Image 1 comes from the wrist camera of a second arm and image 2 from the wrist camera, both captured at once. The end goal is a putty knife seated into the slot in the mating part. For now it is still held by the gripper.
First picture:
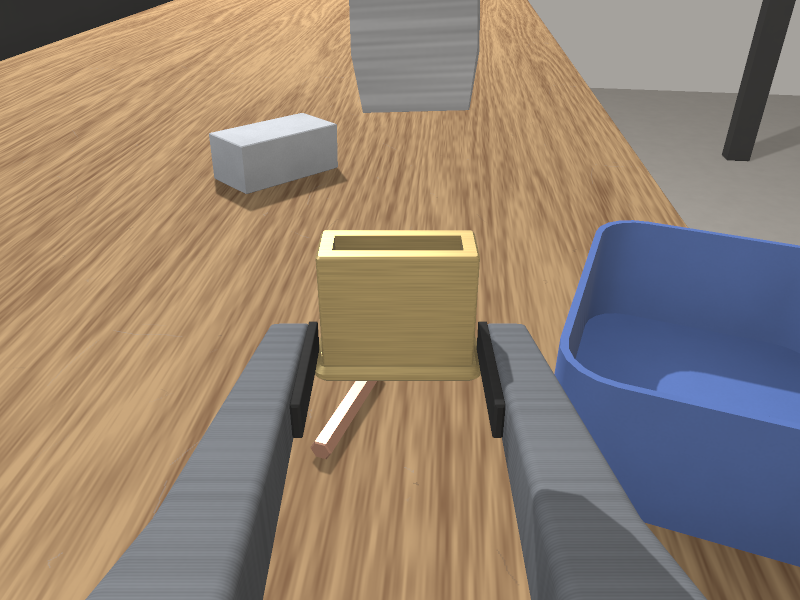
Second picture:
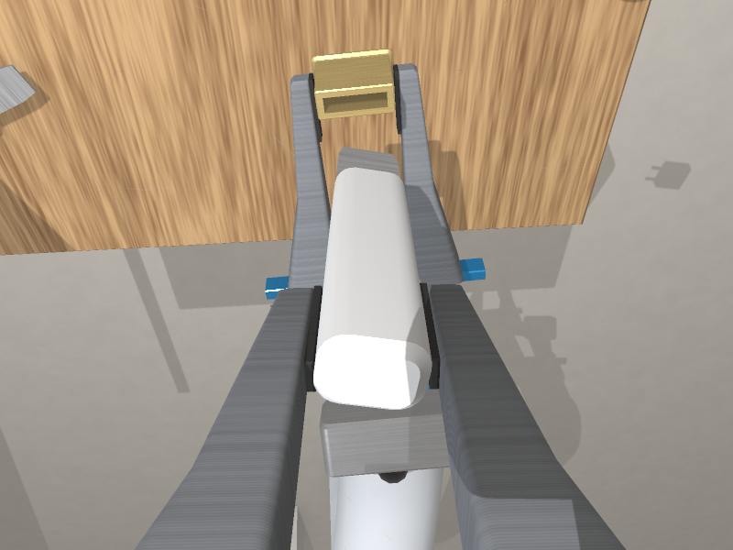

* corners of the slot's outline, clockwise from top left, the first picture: (334, 235), (461, 235), (463, 250), (331, 250)
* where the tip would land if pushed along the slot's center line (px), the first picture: (413, 254)

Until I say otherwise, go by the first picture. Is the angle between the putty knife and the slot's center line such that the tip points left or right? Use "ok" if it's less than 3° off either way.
ok
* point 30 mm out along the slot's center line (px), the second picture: (359, 154)
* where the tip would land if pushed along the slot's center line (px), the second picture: (364, 113)
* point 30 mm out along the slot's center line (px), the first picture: (397, 53)

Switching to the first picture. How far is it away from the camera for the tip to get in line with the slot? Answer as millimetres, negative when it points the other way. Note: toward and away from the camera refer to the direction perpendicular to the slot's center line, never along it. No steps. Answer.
4.4
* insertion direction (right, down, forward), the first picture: [0.00, 0.86, 0.50]
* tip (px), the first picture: (415, 111)
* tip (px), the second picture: (367, 152)
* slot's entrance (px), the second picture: (355, 102)

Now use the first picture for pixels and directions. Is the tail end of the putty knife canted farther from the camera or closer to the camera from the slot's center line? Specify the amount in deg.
farther, 16°

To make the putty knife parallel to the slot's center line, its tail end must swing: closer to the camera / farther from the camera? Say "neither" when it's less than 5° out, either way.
closer

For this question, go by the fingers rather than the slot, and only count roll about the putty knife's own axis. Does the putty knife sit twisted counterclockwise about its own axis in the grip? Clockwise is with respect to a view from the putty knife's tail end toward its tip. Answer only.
no
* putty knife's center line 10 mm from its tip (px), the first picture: (414, 37)

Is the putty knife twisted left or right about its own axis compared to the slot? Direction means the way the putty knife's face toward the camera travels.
left

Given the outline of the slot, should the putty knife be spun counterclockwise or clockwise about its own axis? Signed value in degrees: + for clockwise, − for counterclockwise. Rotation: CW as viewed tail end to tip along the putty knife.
-14
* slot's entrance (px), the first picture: (397, 242)
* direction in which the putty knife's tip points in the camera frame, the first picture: [0.02, 0.97, 0.24]
